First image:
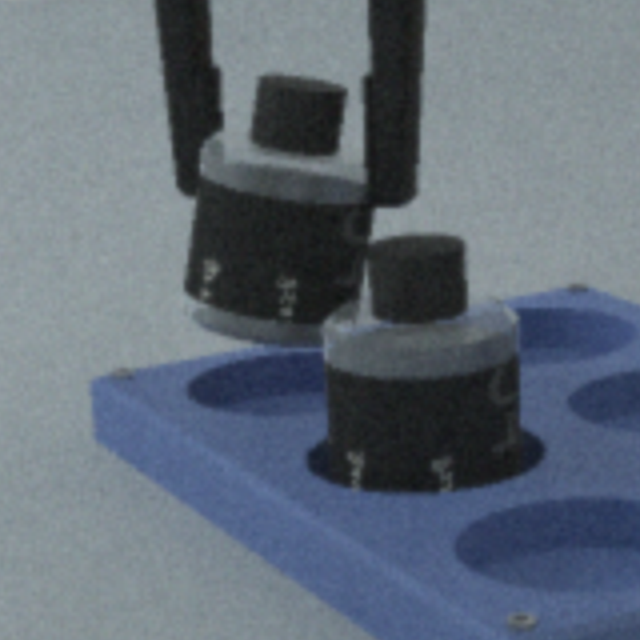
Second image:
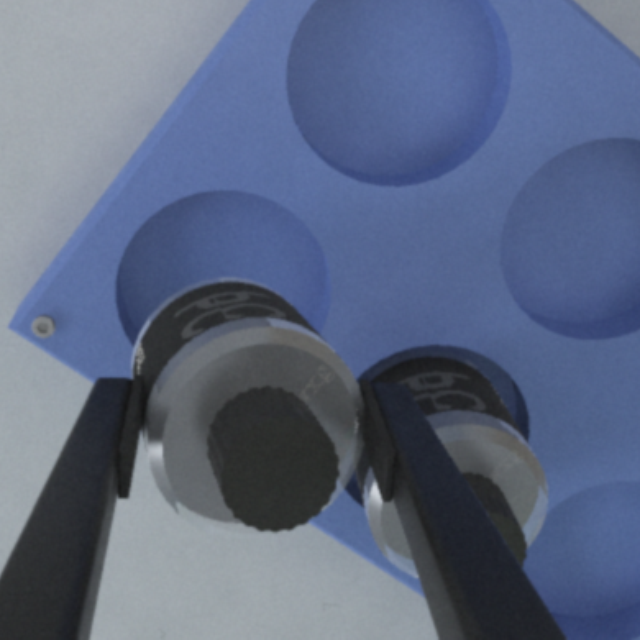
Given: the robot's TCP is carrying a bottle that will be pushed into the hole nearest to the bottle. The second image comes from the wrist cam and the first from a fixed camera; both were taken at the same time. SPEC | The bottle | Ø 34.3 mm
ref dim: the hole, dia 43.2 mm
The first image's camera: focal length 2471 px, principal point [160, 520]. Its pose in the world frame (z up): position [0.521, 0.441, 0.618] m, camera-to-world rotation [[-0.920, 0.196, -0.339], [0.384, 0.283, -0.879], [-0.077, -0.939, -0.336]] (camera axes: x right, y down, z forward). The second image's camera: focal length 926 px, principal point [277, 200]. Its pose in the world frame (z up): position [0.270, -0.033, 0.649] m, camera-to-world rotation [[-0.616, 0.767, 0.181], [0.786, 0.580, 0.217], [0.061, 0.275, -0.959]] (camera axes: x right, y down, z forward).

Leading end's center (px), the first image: [267, 326]
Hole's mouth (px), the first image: [293, 382]
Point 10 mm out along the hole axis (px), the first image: [290, 334]
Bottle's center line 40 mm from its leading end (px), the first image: [297, 123]
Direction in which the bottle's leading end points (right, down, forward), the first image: [-0.13, 0.94, 0.32]
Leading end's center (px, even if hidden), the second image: [221, 363]
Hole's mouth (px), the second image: [224, 293]
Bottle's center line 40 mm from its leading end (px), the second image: [268, 452]
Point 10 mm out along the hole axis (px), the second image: [224, 313]
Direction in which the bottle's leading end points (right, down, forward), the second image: [-0.23, -0.16, 0.96]
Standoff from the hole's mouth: 14 mm
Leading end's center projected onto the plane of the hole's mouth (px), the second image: [221, 333]
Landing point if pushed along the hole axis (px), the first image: [271, 394]
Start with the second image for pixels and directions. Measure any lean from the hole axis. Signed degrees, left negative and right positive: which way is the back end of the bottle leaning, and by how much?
+10°
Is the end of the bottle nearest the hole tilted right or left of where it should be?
left
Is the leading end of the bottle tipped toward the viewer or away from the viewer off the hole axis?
Away
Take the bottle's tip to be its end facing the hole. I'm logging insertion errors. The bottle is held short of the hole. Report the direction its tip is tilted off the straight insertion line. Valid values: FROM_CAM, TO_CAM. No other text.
FROM_CAM
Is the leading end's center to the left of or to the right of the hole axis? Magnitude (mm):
Left, 1 mm
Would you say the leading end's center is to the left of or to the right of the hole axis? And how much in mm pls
Left, 1 mm
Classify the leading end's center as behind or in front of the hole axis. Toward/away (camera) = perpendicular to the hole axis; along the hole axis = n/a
Behind
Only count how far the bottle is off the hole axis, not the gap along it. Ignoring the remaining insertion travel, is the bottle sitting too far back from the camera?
Yes.
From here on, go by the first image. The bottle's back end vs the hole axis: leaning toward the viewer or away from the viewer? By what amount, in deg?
Away, 1 degree
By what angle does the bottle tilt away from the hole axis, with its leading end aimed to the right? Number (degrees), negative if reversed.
-12
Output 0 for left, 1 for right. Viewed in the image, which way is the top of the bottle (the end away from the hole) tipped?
1
